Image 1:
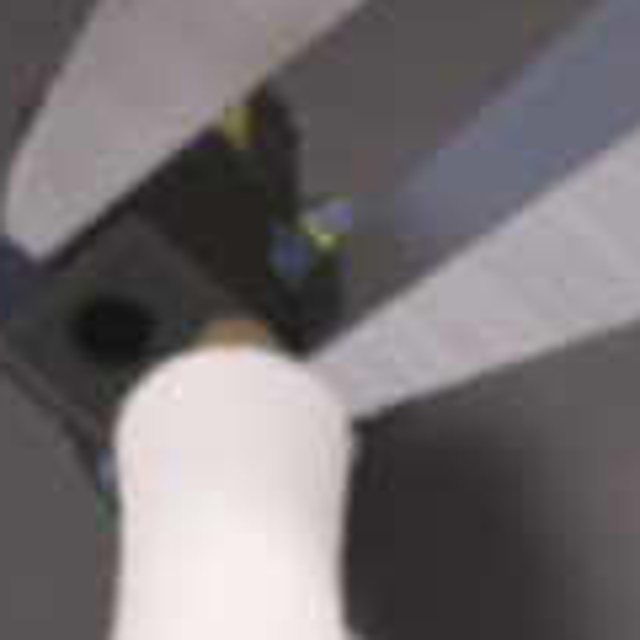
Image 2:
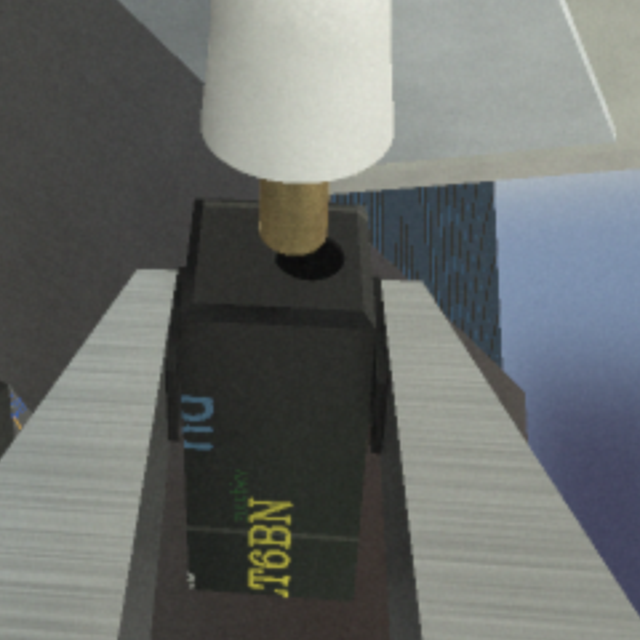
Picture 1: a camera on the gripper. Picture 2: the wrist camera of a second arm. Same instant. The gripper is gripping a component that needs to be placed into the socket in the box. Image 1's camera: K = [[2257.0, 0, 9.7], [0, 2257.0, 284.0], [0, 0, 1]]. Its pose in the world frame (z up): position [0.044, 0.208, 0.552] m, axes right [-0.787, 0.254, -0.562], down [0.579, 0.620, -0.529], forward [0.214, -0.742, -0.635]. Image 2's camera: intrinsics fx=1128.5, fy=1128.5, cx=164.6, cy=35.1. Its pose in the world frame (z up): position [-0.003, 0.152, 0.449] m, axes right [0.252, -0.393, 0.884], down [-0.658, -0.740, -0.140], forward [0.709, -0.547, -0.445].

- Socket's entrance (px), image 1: (112, 333)
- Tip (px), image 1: (235, 351)
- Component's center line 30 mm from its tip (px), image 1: (230, 548)
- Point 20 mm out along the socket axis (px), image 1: (100, 446)
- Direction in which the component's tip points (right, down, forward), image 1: [0.10, -0.52, 0.85]
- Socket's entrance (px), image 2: (309, 256)
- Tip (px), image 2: (292, 233)
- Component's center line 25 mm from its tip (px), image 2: (298, 46)
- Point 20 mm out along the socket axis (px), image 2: (314, 133)
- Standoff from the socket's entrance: 17.1 mm
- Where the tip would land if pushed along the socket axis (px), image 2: (289, 341)
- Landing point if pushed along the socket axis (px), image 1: (237, 258)
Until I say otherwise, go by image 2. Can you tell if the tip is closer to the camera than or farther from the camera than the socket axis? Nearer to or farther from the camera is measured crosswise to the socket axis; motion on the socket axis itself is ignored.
Closer
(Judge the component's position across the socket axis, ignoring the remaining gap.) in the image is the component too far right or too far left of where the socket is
too far left
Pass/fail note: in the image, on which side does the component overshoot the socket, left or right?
Left
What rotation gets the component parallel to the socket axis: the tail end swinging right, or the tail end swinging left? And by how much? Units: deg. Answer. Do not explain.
0.0°
